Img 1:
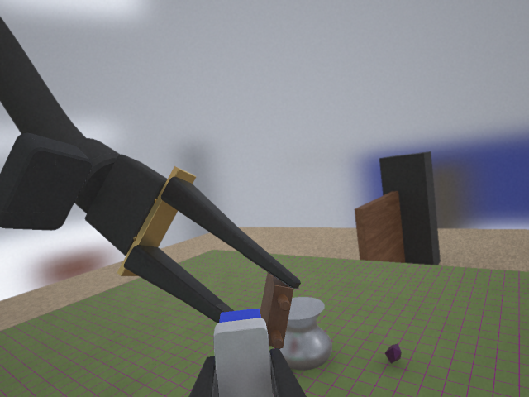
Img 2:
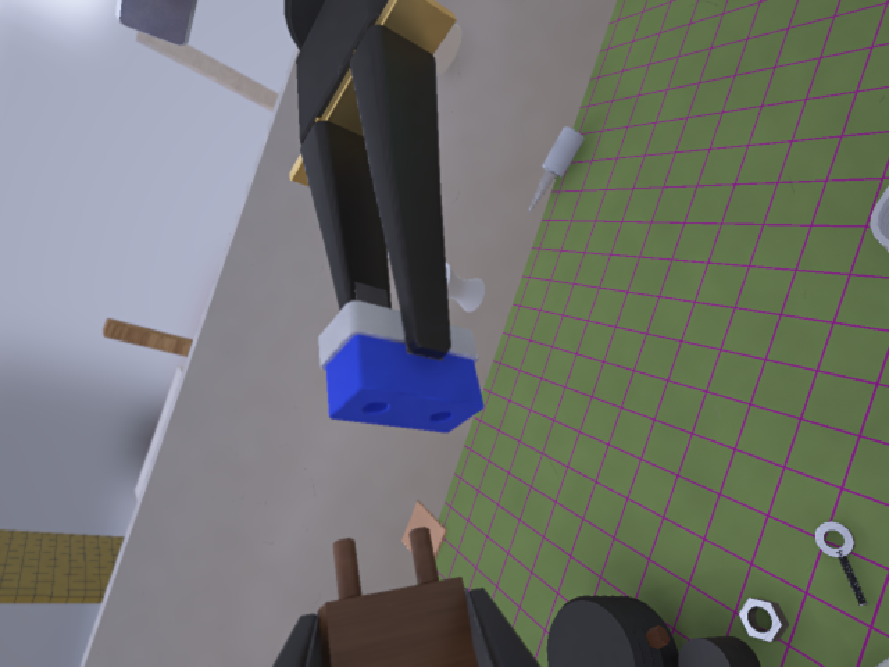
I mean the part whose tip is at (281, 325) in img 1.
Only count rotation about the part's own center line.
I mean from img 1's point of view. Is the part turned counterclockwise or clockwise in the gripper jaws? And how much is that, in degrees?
17 degrees counterclockwise
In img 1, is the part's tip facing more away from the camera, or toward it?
toward
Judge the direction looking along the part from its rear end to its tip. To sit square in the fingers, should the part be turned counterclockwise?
yes
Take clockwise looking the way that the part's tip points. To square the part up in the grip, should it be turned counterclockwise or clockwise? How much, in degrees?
17 degrees counterclockwise
